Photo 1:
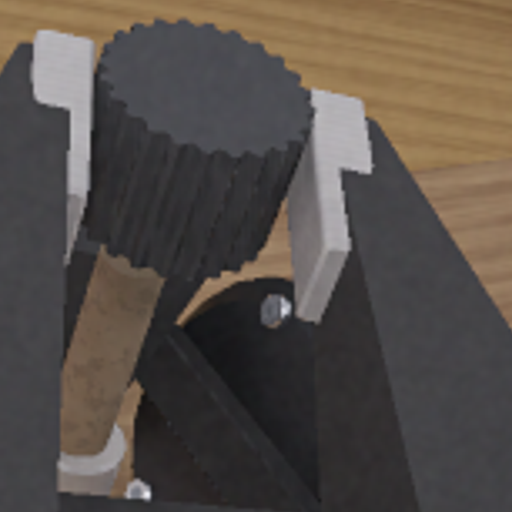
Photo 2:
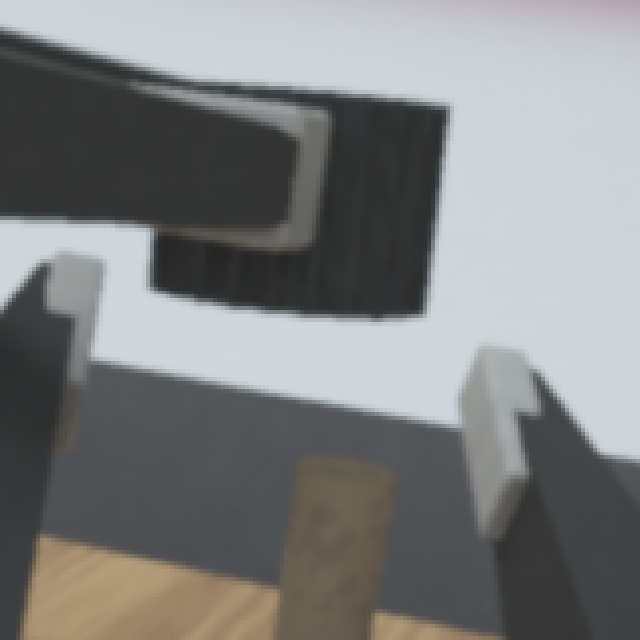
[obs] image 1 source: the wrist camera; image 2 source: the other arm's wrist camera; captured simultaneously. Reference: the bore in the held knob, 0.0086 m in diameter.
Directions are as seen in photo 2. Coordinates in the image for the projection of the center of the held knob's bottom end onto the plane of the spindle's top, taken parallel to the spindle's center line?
(264, 451)
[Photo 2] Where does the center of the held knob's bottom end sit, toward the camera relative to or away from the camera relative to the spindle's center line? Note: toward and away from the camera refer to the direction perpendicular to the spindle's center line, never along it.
away
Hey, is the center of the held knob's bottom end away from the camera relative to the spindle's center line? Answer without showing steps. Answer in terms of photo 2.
yes
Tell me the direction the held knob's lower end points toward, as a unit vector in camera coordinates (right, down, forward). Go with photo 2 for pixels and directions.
[-0.09, 0.98, 0.19]
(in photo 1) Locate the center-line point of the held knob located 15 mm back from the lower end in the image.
(203, 99)
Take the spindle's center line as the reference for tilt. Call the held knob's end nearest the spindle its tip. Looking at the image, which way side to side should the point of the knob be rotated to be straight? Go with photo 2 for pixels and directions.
Left
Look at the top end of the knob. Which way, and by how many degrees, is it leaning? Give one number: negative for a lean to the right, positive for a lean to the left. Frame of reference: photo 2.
+2°
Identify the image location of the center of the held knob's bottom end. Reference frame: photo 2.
(285, 299)
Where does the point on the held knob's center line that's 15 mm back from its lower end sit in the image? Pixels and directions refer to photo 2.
(304, 117)
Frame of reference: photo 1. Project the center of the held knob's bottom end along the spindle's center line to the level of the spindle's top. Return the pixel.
(136, 296)
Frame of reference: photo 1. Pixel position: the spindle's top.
(135, 254)
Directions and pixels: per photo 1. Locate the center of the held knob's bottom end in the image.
(166, 207)
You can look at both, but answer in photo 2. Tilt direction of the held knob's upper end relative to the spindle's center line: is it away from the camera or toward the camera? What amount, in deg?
away, 1°
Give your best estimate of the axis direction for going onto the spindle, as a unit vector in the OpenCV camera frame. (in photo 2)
[-0.13, 0.97, 0.20]
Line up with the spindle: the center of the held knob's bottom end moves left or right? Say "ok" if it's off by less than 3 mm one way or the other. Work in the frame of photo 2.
right
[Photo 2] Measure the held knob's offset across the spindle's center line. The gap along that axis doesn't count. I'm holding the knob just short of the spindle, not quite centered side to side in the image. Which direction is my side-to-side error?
Leftward.
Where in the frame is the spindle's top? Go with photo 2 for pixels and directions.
(347, 469)
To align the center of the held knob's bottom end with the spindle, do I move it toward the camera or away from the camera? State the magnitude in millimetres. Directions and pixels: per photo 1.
away, 7.3 mm
